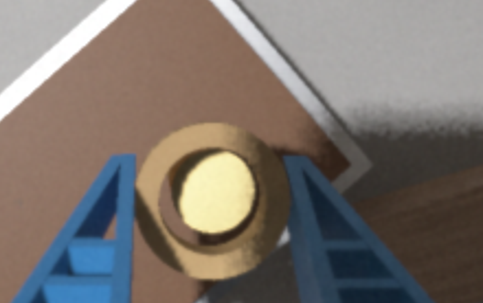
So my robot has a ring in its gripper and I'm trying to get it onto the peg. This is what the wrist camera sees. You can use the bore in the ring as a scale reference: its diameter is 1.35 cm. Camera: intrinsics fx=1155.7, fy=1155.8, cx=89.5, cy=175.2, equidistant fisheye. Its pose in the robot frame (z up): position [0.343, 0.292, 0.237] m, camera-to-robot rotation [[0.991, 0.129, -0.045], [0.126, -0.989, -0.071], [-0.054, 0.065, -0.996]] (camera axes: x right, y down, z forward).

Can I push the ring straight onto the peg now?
Yes. It's lined up and straight, so slide it straight on.
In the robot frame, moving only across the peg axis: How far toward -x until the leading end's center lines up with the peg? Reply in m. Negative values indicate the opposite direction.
-0.0006
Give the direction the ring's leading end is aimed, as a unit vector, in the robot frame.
[0.00, 0.00, -1.00]
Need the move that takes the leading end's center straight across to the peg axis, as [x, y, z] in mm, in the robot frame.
[0.6, 0.5, 0.0]
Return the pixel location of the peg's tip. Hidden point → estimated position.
(212,191)
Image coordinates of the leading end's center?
(208,195)
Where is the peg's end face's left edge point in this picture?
(171,190)
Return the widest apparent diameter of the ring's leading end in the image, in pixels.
147 px
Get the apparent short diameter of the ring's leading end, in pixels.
145 px
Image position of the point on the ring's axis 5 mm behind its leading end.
(210,198)
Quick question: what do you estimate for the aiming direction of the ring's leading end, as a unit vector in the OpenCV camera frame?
[0.05, -0.06, 1.00]
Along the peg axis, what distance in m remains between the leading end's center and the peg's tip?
Hard to tell from nearly end-on: probably 0.0000 to 0.0150 m. A side view would help.
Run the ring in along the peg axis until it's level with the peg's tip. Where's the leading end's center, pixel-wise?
(208,193)
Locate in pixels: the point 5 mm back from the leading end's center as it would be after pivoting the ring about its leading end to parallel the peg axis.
(210,198)
